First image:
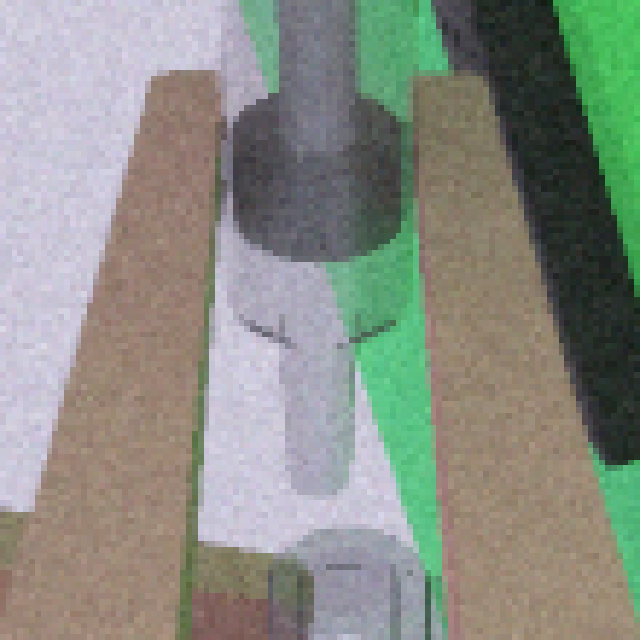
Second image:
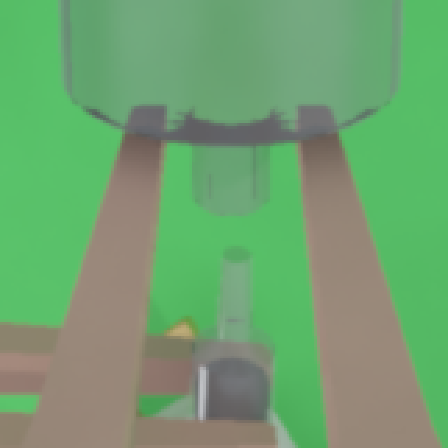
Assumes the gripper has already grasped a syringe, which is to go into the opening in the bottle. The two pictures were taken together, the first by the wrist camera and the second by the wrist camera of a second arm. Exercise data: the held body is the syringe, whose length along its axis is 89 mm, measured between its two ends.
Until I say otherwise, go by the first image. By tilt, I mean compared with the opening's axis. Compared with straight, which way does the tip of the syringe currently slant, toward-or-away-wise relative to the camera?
Away from the camera
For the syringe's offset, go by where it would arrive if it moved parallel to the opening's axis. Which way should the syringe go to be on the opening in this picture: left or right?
right
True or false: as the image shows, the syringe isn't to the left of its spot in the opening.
False
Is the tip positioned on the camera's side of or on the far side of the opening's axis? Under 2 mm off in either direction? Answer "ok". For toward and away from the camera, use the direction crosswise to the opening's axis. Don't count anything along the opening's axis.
ok
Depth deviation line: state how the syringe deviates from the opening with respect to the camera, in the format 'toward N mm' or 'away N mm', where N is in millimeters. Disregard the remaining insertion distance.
away 0.8 mm
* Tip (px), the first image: (318, 476)
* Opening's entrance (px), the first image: (348, 580)
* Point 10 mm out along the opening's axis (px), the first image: (347, 464)
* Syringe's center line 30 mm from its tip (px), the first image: (317, 109)
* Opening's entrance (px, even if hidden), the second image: (231, 197)
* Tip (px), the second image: (236, 254)
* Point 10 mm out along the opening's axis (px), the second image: (231, 256)
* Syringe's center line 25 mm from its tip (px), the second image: (232, 398)
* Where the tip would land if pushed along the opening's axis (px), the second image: (236, 204)
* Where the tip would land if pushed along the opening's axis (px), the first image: (319, 572)
